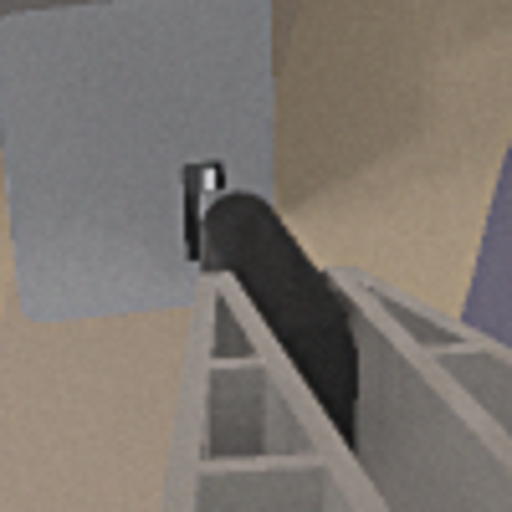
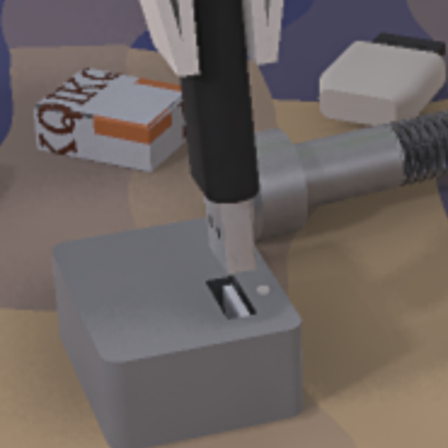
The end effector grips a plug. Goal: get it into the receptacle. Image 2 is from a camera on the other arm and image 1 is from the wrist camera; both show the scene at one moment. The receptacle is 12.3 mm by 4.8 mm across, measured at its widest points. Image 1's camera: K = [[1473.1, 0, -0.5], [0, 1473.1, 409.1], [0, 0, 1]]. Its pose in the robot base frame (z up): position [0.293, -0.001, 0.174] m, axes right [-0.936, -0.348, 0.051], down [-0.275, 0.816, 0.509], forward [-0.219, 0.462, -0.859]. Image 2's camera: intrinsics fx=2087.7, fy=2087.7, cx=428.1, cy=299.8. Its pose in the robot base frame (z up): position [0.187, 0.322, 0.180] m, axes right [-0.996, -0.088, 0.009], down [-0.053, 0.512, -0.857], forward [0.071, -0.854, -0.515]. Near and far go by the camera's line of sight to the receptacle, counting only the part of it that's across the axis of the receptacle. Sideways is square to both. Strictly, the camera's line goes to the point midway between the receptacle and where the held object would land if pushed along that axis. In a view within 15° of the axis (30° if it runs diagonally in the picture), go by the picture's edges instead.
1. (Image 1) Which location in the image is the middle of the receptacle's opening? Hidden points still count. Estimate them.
(204, 211)

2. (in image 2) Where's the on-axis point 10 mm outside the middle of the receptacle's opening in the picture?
(228, 240)

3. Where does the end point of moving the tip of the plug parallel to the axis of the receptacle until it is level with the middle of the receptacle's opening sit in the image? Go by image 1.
(208, 216)

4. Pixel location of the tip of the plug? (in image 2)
(233, 259)

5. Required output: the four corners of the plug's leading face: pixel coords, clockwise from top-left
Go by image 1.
(199, 189), (239, 187), (239, 289), (199, 292)

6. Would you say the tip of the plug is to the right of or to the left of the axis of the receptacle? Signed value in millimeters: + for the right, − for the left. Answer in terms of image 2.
1

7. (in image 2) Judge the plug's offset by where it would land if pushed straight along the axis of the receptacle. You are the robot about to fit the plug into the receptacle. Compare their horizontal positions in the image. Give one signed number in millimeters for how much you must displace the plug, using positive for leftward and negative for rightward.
+1 mm

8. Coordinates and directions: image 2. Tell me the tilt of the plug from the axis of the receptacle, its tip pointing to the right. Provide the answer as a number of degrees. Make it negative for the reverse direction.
3

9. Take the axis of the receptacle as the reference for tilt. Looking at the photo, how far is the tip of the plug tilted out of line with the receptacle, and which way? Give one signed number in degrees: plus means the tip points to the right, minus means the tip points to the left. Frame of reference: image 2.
3°

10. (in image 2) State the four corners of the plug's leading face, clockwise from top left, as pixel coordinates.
(209, 248), (238, 243), (257, 270), (227, 276)

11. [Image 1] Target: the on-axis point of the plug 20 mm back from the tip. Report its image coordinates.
(250, 295)

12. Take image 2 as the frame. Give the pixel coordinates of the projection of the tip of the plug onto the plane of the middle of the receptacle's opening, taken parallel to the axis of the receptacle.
(234, 298)

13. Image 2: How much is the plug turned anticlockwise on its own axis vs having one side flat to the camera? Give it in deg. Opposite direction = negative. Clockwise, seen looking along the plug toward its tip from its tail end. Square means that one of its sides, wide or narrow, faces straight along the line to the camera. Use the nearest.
11

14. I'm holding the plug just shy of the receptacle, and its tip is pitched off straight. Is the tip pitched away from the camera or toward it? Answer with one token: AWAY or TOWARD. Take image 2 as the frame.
TOWARD

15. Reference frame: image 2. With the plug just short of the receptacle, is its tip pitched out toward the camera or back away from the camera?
Out toward the camera

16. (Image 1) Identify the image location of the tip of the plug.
(219, 240)

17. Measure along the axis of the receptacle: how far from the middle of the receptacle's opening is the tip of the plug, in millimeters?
7 mm

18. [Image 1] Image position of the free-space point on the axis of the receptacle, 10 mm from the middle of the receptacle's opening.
(220, 247)

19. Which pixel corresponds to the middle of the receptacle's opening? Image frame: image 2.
(230, 297)

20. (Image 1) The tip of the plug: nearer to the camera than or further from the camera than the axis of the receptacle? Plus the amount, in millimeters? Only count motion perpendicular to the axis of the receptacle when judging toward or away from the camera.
further, 1 mm
